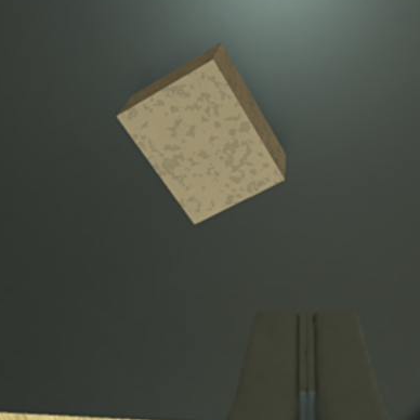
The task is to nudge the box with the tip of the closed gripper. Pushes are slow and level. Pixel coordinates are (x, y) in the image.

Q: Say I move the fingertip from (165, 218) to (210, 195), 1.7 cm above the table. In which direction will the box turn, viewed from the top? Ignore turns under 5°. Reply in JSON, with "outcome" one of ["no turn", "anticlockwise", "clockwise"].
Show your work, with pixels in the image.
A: In the image, it goes mostly right.
The center of mass is at (207, 136).
The push's line passes below the center of mass.
Pushing right, below the center of mass, turns it counterclockwise.
Answer: {"outcome": "anticlockwise"}
